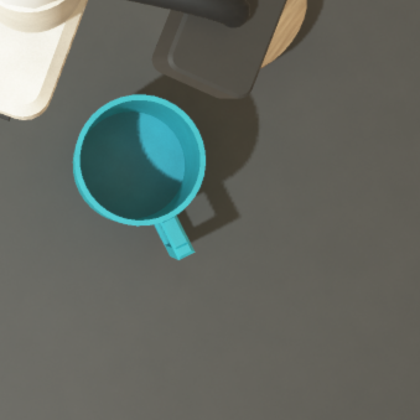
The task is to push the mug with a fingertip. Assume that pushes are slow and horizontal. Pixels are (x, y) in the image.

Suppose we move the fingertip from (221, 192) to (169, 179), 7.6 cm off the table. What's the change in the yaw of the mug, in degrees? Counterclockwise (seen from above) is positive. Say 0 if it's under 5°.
0
